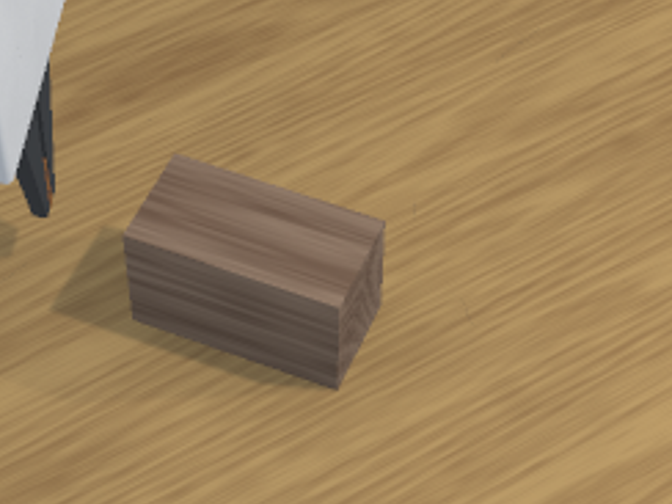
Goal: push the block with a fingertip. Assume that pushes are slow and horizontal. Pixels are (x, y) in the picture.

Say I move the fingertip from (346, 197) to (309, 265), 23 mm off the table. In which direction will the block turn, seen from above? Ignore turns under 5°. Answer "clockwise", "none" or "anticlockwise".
clockwise
